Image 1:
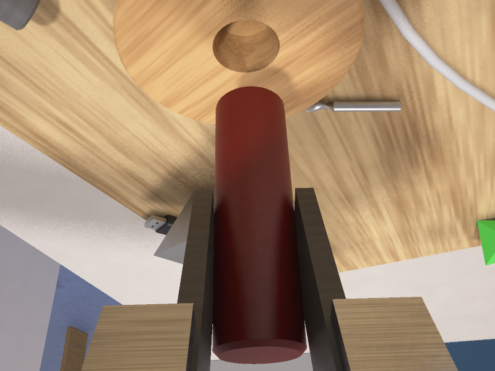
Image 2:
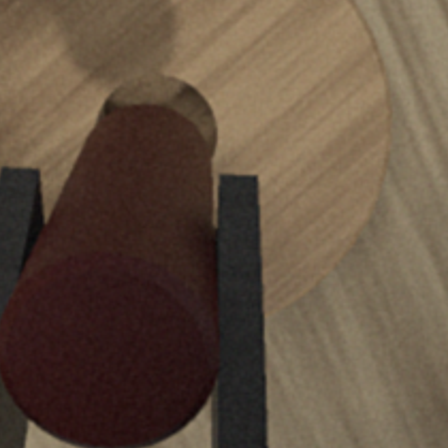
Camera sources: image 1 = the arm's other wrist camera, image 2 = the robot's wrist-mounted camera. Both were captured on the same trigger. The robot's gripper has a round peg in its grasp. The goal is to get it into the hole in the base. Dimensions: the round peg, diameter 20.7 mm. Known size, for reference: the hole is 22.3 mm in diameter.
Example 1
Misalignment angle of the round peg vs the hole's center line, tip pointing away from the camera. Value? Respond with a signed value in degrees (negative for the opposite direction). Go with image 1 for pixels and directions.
0
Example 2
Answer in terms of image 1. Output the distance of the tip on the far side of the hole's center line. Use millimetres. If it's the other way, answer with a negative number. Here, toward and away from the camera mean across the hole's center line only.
+0.5
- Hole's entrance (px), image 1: (246, 47)
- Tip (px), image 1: (250, 107)
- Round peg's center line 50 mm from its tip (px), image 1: (256, 263)
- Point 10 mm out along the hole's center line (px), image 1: (247, 69)
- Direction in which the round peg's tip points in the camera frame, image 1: [-0.03, -0.85, 0.53]
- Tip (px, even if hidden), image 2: (145, 166)
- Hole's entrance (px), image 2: (155, 134)
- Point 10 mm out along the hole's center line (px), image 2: (153, 147)
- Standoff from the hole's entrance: 25.8 mm
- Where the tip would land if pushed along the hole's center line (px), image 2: (154, 132)
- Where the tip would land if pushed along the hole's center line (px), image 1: (247, 48)
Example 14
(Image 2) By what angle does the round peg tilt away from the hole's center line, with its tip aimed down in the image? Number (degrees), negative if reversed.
0
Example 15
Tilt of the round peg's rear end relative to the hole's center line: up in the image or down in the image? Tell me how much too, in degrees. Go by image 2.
0°
